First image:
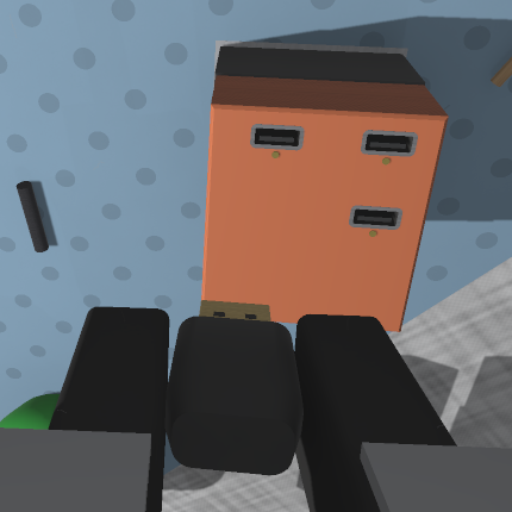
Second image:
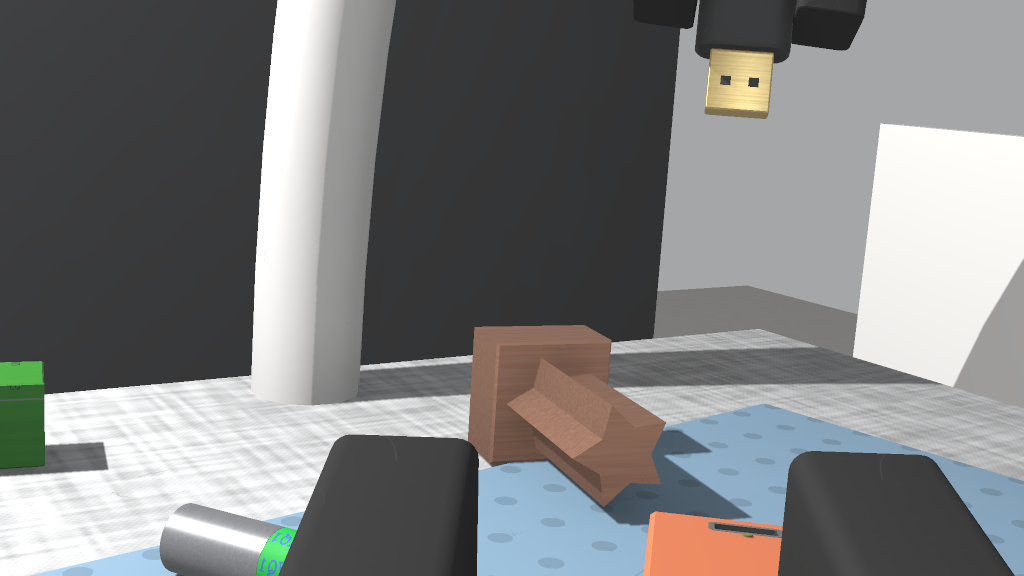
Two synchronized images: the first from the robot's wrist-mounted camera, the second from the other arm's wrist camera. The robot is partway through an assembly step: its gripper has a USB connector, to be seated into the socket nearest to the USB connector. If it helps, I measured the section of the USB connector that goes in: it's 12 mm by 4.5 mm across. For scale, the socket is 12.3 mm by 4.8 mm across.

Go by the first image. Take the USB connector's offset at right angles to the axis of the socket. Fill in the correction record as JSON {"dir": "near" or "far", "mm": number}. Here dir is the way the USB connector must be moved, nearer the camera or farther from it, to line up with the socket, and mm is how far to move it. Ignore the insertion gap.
{"dir": "near", "mm": 2.8}

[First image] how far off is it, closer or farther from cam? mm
farther, 2.8 mm

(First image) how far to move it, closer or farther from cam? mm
closer, 2.8 mm

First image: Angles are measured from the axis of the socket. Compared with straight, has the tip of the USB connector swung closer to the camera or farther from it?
farther

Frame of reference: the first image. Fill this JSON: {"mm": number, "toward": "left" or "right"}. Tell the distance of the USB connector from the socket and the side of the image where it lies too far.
{"mm": 9.7, "toward": "left"}

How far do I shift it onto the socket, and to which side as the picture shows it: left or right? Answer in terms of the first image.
9.7 mm to the right

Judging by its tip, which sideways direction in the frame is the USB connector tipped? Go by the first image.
Left

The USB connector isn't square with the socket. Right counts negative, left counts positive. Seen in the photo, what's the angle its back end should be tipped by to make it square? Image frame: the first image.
2°

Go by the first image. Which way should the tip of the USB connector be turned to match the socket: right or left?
Right
